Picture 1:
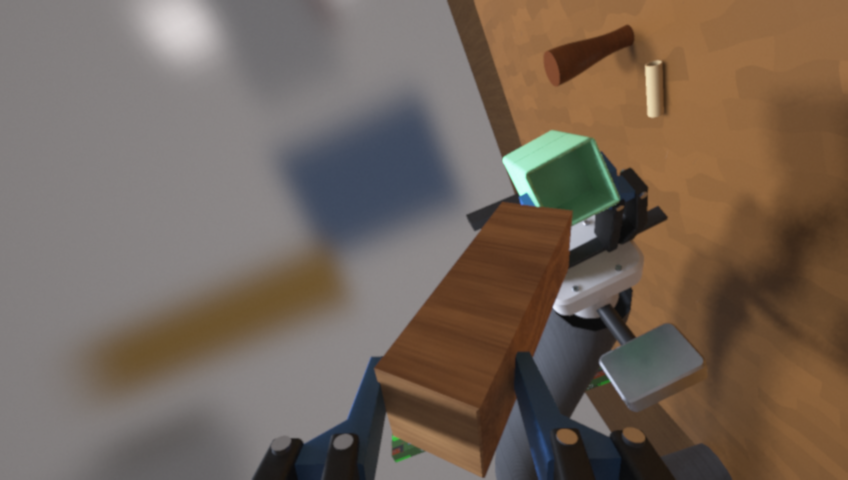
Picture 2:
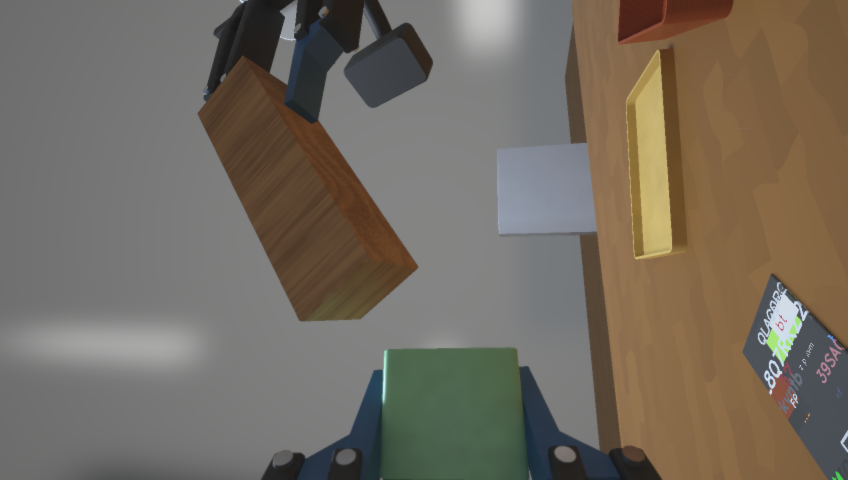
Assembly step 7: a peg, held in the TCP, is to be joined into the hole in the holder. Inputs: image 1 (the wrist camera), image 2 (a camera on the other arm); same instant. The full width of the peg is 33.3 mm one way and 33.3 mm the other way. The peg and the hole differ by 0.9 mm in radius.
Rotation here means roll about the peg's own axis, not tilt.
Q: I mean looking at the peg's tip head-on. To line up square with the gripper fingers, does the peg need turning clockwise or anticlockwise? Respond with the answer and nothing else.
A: anticlockwise
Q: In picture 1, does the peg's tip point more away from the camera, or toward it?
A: away
